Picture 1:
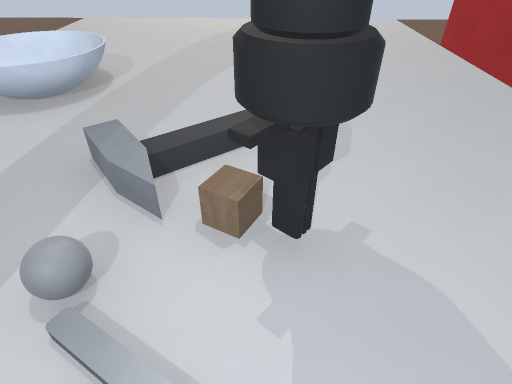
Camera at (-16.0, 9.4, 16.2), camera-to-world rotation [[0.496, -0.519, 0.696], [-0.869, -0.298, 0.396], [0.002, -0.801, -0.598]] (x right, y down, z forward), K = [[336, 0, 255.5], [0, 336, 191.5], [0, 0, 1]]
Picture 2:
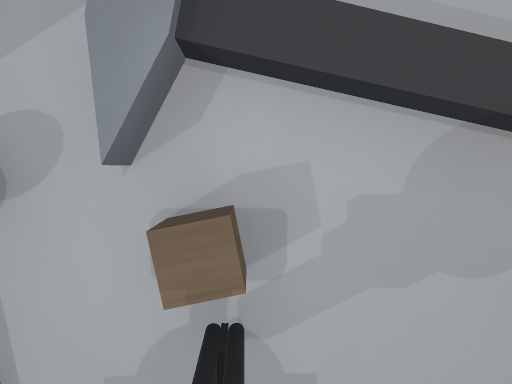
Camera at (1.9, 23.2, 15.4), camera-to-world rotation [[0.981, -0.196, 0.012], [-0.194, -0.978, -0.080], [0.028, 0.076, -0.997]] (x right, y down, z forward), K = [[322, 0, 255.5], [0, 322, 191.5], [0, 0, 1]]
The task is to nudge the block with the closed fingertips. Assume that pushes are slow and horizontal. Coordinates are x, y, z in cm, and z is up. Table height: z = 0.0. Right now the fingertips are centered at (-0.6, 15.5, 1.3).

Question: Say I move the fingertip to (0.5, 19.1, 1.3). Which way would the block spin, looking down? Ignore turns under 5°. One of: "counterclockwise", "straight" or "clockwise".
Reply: counterclockwise
